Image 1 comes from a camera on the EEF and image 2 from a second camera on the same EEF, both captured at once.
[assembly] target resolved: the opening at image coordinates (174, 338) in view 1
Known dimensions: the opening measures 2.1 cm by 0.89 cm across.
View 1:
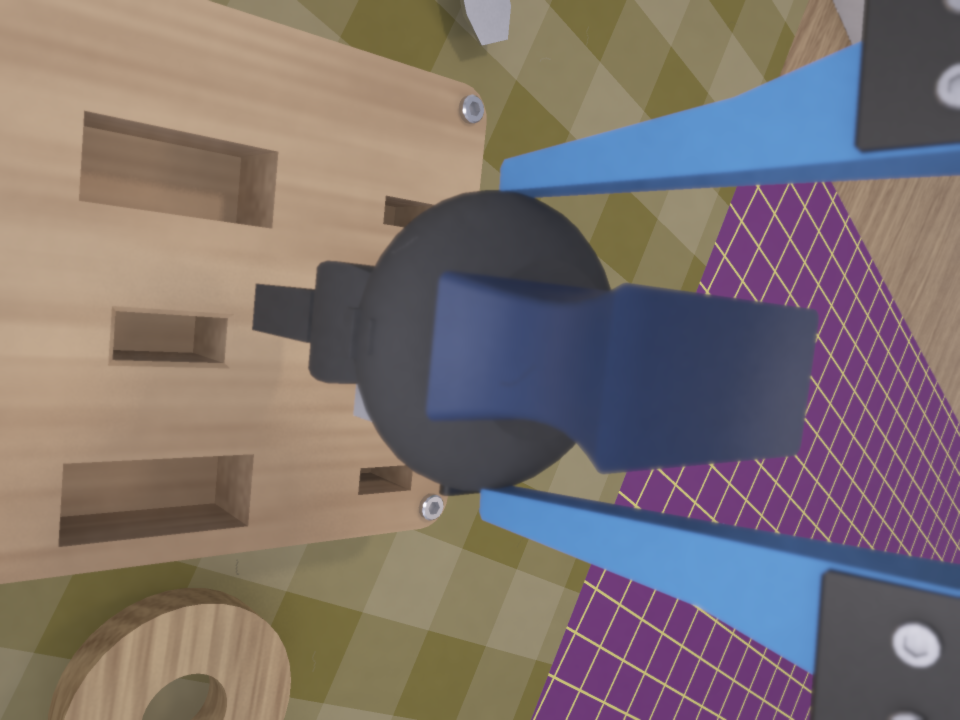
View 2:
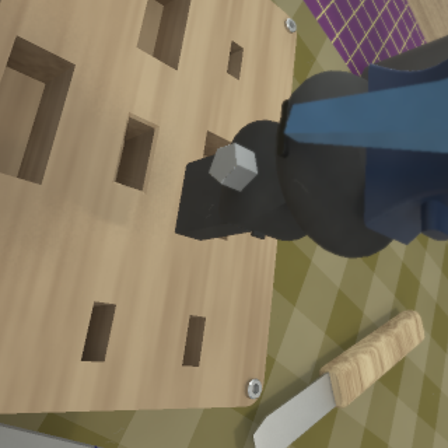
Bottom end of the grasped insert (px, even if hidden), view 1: [303, 310]
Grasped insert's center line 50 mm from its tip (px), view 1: [478, 340]
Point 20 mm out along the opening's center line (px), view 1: [215, 351]
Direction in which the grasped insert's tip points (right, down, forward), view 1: [-0.63, -0.13, 0.76]
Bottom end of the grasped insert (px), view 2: [192, 202]
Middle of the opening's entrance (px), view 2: [137, 153]
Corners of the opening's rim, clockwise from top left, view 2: [130, 115], [156, 127], [144, 190], [116, 181]
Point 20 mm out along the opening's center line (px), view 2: [178, 137]
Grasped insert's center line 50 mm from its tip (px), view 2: [337, 166]
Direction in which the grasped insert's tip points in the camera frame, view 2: [-0.80, 0.18, 0.57]
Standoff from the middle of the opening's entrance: 19.3 mm
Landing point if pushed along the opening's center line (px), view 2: [151, 212]
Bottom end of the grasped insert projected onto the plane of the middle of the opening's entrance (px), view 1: [258, 302]

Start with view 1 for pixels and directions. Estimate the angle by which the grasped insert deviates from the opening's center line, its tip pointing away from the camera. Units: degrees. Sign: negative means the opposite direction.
0

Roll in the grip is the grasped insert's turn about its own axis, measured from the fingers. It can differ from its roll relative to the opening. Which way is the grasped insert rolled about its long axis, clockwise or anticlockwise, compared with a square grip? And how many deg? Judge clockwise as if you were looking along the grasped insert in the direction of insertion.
0°

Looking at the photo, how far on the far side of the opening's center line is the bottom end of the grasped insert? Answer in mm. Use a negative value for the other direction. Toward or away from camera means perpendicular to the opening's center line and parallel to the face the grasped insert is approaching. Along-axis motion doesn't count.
+14.7

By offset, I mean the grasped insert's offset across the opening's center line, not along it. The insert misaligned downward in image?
No
